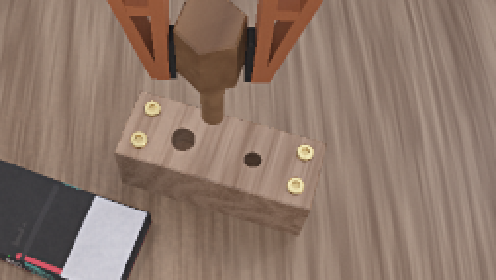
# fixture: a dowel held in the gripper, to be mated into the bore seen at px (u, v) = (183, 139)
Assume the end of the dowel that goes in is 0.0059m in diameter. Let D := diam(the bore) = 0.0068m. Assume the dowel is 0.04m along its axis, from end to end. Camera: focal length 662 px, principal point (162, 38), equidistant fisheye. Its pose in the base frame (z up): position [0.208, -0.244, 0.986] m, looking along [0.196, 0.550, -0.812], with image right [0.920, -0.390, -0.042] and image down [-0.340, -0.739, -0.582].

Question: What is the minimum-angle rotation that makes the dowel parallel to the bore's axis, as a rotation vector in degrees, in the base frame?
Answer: [-1, 3, 0]
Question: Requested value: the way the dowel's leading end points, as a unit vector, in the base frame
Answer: [0.04, 0.02, -1.00]
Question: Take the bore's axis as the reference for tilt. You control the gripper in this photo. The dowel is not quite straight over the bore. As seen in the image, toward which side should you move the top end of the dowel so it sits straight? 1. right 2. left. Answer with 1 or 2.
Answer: 1
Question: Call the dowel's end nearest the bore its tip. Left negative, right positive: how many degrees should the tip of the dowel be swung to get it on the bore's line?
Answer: -2°
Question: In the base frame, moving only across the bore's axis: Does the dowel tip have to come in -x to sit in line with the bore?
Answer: yes
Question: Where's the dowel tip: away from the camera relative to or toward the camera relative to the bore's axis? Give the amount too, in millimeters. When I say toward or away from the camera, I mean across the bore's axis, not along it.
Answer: toward, 1 mm
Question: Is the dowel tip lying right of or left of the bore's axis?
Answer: right
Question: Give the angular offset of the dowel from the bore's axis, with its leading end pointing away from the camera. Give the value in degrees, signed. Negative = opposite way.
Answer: 2
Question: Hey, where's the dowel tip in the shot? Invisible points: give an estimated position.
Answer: (212, 114)
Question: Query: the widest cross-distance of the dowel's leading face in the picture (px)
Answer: 24 px
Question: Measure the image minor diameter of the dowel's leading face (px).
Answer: 21 px
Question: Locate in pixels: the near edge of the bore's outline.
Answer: (182, 150)
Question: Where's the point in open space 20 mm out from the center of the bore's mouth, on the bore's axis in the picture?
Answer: (181, 102)
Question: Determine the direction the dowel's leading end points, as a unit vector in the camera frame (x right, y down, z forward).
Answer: [0.08, 0.55, 0.83]
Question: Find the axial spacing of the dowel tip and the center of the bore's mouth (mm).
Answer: 16 mm
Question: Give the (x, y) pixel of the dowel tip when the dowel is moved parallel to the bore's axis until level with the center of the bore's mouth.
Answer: (211, 144)
